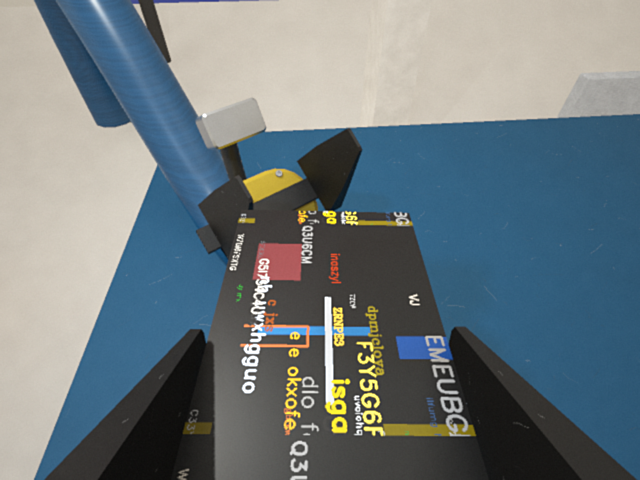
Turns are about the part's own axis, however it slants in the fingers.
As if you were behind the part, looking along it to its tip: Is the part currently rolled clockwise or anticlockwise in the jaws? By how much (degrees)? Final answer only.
Clockwise, 1°

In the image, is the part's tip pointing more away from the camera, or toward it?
Away

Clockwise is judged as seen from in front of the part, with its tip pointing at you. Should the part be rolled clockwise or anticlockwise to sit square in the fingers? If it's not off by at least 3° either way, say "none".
none
